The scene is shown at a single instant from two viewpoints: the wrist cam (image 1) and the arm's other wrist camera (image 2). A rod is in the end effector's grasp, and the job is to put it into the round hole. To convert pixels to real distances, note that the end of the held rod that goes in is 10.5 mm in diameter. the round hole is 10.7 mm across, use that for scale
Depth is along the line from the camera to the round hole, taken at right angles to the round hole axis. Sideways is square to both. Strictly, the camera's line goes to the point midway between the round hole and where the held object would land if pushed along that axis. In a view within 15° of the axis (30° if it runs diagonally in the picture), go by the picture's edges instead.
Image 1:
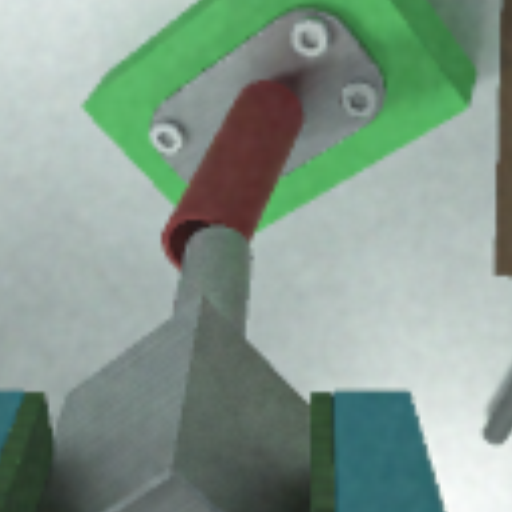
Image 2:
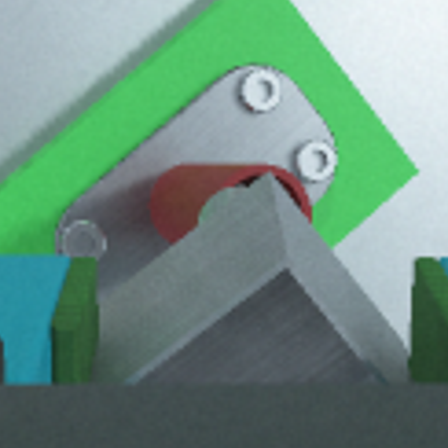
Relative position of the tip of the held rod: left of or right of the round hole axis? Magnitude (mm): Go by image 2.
left, 3.7 mm
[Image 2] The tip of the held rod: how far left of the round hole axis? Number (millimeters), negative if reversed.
3.7
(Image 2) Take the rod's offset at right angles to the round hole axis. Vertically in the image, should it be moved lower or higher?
Higher
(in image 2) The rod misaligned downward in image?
Yes
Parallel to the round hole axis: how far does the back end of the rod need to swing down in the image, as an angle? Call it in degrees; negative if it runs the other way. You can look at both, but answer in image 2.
-11
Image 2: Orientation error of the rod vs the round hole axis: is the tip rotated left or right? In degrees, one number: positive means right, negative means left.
13
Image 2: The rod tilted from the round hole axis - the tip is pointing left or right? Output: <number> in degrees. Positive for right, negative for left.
13
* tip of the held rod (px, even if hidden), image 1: (219, 255)
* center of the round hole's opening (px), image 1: (201, 248)
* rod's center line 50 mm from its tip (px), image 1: (188, 446)
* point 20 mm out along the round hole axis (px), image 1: (161, 329)
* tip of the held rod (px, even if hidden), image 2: (239, 226)
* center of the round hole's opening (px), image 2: (262, 216)
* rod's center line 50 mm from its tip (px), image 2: (252, 350)
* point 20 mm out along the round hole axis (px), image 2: (307, 222)
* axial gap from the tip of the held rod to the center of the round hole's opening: 2.7 mm
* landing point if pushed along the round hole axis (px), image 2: (234, 225)
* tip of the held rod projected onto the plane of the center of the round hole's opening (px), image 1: (224, 245)
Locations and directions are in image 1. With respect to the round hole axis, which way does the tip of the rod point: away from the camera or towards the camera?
away
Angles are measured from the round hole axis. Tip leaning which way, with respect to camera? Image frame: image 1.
Away from the camera.
